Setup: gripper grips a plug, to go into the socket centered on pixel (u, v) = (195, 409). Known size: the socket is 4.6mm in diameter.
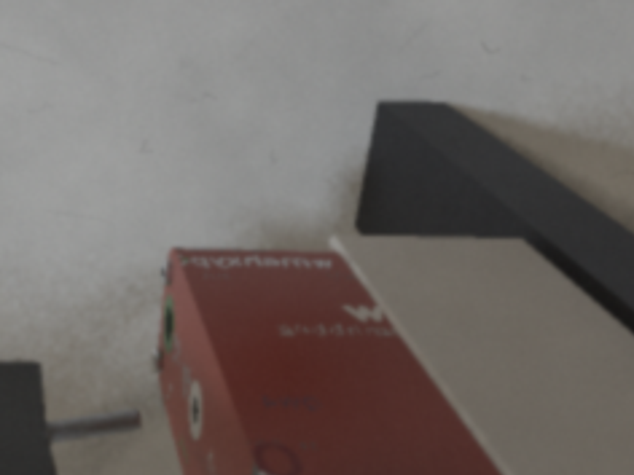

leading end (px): (139, 419)
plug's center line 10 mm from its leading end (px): (85, 427)
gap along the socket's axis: 7.1 mm
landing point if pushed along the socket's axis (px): (179, 419)

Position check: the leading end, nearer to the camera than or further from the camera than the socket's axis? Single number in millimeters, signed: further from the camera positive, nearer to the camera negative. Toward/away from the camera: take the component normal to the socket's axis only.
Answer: 14.7

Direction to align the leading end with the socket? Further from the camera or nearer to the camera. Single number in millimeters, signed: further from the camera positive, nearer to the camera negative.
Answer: -14.7

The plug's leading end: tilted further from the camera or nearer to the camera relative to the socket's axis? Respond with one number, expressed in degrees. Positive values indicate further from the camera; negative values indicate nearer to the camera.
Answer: 1.3
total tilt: 9.7°
